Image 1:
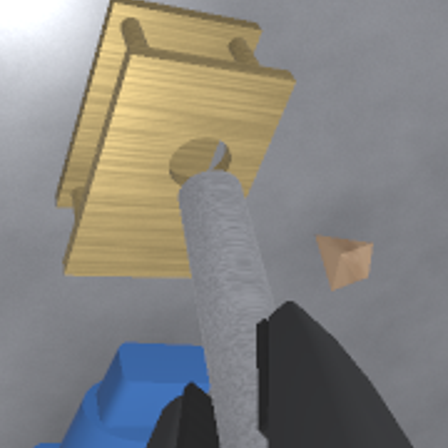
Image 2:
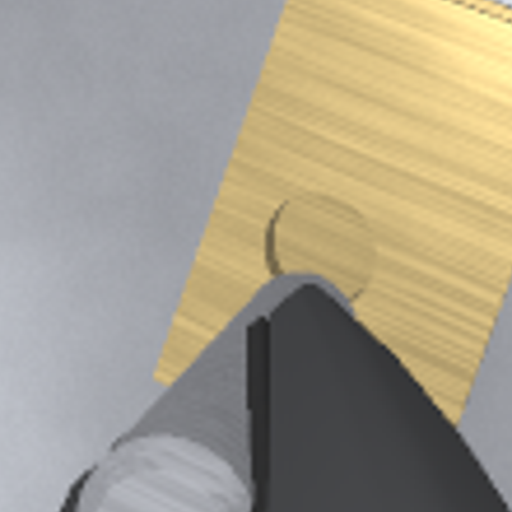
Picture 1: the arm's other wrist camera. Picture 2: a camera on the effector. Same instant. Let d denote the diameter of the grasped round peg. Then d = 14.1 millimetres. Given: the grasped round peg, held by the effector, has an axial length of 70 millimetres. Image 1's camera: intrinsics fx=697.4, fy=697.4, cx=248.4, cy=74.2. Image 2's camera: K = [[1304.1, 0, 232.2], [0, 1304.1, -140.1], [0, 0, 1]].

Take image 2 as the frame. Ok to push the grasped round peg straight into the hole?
No. Tilt the grasped round peg's back end 6° to the left and 3° toward the bottom of the picture, pivoting on its tip. Shift the grasped round peg 1.7 mm to the left and 5.9 mm toward the top of the picture. Then slide it straight in.
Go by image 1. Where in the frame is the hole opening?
(200, 163)
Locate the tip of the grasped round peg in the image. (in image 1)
(208, 188)
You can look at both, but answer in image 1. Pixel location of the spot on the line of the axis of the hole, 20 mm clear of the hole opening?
(222, 219)
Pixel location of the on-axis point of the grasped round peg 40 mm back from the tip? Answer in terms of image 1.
(244, 348)
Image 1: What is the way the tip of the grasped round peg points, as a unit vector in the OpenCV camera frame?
[-0.20, -0.57, 0.80]
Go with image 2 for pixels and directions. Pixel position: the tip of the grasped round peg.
(303, 327)
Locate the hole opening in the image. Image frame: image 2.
(319, 250)
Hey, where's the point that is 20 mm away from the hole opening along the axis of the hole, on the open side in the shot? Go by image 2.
(280, 285)
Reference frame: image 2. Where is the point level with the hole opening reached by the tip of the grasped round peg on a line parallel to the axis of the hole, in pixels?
(332, 295)
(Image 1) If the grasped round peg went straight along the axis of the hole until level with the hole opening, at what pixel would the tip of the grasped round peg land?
(192, 145)
